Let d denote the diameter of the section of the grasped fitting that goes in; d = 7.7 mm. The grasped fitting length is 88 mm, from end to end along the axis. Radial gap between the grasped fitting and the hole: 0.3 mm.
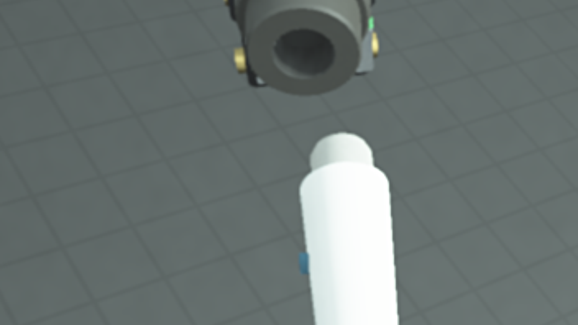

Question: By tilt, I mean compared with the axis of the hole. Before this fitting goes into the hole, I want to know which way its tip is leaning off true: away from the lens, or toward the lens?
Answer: Toward the lens

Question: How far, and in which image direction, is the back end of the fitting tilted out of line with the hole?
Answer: 2.6° to the right

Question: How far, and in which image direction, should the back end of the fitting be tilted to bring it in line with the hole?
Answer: 2.6° to the left

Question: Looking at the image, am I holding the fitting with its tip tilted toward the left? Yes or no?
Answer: Yes

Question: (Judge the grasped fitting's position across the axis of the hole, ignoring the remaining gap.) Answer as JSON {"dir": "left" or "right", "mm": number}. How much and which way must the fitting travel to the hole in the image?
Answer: {"dir": "left", "mm": 4.5}
